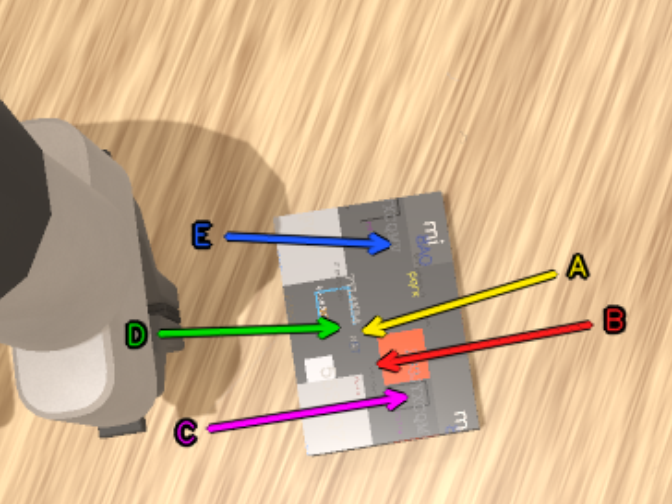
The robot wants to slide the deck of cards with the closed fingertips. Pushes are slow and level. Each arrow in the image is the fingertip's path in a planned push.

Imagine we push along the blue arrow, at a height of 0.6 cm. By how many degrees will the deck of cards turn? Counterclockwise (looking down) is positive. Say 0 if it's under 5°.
-37
